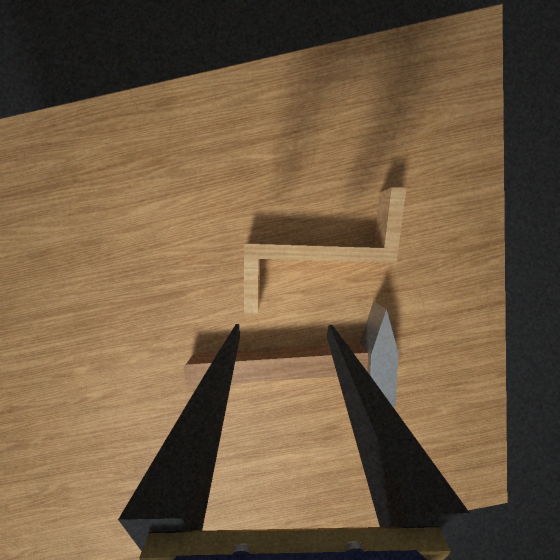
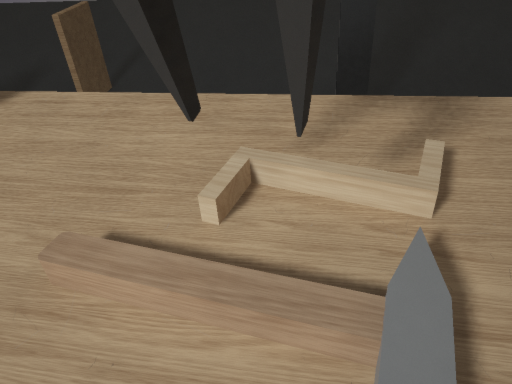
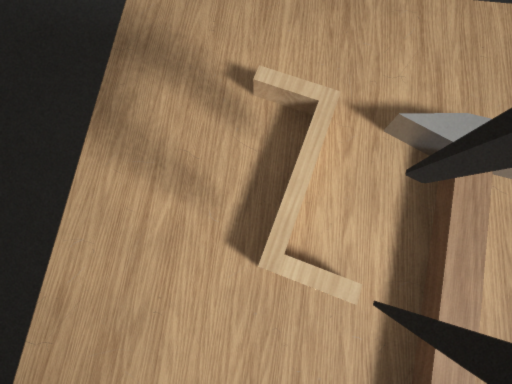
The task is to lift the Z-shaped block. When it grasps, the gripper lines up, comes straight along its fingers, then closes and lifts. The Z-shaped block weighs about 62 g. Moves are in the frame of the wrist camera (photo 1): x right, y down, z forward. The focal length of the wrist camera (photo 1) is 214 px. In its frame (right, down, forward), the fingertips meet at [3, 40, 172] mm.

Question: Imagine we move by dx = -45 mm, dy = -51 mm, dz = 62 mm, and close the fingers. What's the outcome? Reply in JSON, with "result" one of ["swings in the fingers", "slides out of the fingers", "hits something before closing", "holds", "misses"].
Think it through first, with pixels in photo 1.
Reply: Open fingertips: [208, 270] and [273, 270]
Their height above the table: 14 mm
Way in: clear.
The fingers overlap it by 13 mm from their tips.
Width at the pads: 15 mm
Once gripped, the pads press on it head-on.
Weight: about 62 g
Center of mass: [319, 252]
The pads can hold that.
Answer: {"result": "holds"}

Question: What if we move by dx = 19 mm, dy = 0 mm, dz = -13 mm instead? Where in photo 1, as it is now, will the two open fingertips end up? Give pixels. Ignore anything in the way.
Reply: [262, 333] and [357, 334]

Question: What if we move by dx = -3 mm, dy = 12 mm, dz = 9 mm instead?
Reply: [238, 341] and [322, 342]

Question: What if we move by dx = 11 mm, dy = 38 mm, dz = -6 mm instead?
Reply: [252, 380] and [343, 380]

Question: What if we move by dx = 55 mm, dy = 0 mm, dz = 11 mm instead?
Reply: [306, 326] and [388, 327]
